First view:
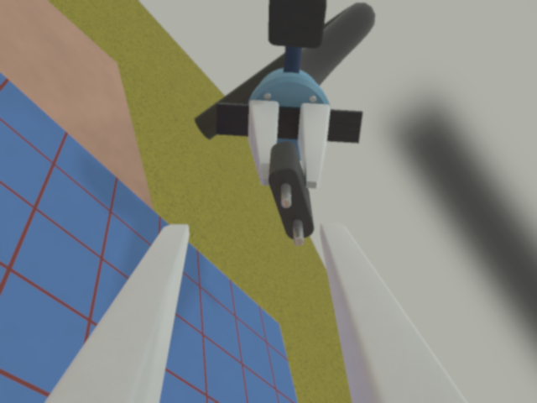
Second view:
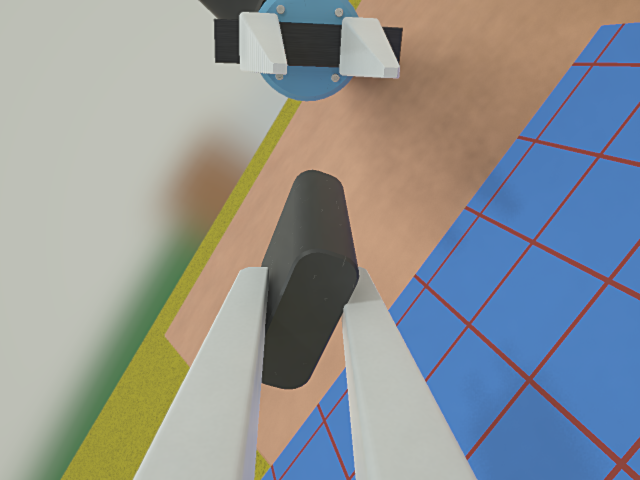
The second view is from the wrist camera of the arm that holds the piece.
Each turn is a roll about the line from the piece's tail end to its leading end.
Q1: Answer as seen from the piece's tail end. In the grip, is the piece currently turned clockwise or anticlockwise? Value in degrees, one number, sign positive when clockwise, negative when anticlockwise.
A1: 21
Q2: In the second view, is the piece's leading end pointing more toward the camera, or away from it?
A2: Away
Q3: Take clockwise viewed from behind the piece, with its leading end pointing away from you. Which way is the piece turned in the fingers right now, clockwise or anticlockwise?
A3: Clockwise
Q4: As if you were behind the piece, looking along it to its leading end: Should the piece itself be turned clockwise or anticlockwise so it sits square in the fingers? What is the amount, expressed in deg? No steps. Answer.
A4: 21° anticlockwise
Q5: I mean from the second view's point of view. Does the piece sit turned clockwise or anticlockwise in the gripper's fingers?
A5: Clockwise
